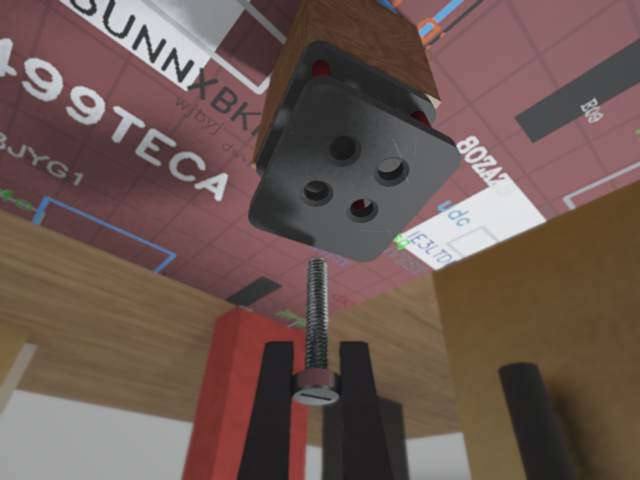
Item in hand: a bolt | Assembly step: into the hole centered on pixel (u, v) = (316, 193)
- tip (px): [317, 262]
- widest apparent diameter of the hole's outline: 25 px
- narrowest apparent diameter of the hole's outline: 20 px
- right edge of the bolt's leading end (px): [326, 262]
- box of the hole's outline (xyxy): [303, 183, 329, 203]
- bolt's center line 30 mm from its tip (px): [316, 358]
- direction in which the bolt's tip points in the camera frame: [0.00, -0.73, 0.68]
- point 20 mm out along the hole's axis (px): [318, 246]
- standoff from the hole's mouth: 6 mm
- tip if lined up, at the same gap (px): [317, 208]
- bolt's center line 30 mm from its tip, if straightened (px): [320, 356]
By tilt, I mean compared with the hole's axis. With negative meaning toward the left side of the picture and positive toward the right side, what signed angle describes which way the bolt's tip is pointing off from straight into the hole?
+2°
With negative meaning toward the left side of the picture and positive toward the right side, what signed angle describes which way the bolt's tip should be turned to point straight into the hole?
-2°
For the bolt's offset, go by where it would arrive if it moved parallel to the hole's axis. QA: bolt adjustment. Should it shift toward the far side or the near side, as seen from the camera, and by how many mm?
Near side, 21 mm
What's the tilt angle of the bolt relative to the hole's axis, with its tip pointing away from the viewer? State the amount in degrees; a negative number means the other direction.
-2
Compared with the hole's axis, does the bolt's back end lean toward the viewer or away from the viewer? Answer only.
away
